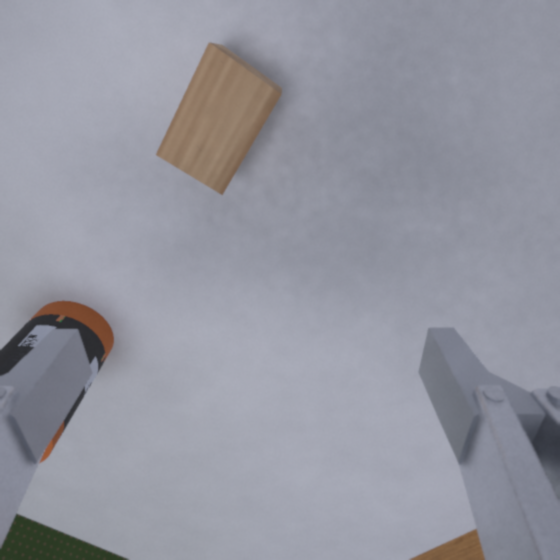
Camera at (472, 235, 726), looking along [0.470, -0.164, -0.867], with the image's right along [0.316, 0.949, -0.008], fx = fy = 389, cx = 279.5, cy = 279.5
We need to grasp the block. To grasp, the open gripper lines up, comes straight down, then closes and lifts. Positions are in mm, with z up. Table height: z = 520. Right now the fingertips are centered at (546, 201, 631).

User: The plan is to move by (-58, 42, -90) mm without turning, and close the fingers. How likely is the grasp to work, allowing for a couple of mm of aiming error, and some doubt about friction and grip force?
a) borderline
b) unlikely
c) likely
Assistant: b

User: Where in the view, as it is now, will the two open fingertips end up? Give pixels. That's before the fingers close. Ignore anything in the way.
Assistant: (188, 91) and (438, 88)

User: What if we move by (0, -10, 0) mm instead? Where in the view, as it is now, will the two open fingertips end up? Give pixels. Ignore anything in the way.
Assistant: (58, 359) and (391, 358)

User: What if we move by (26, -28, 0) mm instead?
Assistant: (58, 424) and (354, 424)
